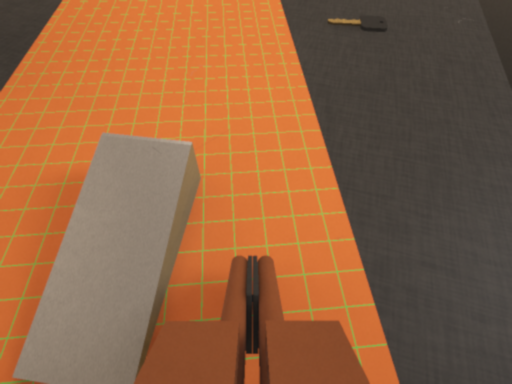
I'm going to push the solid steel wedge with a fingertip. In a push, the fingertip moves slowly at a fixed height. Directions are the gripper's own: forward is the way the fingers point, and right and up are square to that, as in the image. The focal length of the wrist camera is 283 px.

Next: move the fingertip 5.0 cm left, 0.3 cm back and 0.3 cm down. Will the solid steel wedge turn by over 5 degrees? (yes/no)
yes
